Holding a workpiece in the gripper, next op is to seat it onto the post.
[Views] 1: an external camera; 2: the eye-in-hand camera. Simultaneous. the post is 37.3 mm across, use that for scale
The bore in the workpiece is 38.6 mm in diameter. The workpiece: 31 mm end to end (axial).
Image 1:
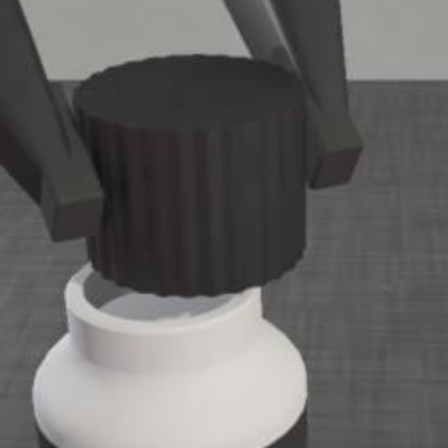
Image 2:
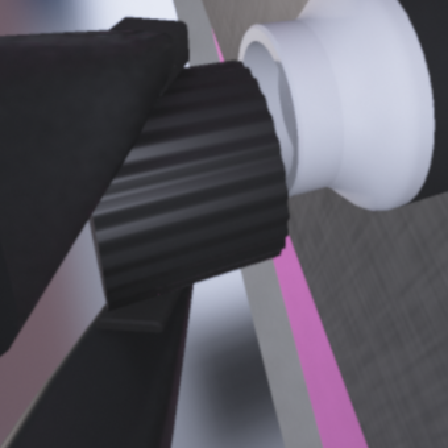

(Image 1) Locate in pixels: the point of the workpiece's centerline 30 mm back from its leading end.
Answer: (189, 97)

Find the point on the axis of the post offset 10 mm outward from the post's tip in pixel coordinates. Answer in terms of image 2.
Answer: (218, 121)

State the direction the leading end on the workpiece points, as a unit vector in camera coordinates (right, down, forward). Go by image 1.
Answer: [0.01, 0.86, 0.51]

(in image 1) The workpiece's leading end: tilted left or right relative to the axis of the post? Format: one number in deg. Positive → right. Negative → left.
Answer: -0.6

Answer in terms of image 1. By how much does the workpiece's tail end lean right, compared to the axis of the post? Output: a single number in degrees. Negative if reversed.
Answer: +0.6

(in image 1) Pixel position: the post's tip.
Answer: (162, 283)

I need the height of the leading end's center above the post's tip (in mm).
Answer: 4.3 mm

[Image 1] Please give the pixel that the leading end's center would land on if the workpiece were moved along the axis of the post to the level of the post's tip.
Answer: (198, 266)

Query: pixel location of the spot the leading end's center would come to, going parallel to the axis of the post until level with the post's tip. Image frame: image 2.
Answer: (271, 153)

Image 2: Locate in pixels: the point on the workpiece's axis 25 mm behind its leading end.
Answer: (123, 187)

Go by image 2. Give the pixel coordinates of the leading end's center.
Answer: (251, 158)

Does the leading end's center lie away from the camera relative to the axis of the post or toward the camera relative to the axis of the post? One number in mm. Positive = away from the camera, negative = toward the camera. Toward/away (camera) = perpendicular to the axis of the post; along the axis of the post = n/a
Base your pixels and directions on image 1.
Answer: +5.9

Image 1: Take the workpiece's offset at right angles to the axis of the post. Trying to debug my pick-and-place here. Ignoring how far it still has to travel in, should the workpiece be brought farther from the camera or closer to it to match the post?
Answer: Closer

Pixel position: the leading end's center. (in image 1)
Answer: (196, 247)

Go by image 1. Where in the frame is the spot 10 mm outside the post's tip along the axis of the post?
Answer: (159, 235)

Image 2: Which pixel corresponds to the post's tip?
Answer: (265, 112)

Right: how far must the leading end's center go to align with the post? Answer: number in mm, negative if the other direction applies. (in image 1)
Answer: -7.0

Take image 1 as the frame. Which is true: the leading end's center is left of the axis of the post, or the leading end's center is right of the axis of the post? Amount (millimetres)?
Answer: right, 7.0 mm

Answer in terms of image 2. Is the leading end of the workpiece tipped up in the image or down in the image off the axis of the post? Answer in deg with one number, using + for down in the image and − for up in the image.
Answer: 0.0
